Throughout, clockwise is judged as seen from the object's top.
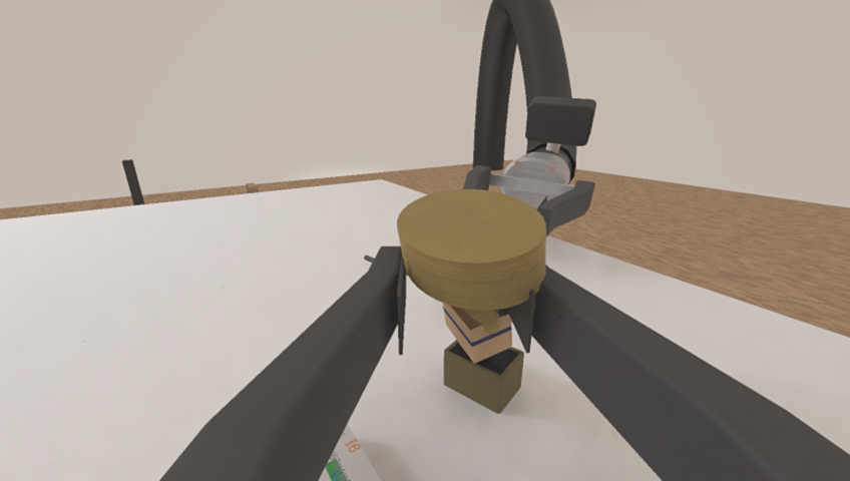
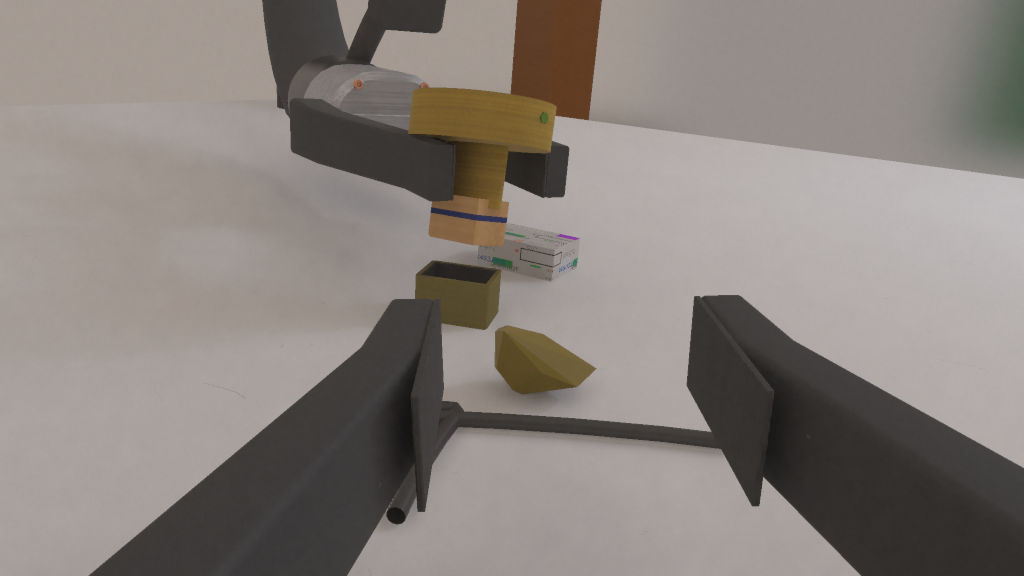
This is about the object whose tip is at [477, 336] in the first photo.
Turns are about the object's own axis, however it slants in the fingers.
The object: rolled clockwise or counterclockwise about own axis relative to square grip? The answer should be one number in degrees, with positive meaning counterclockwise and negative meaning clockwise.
22
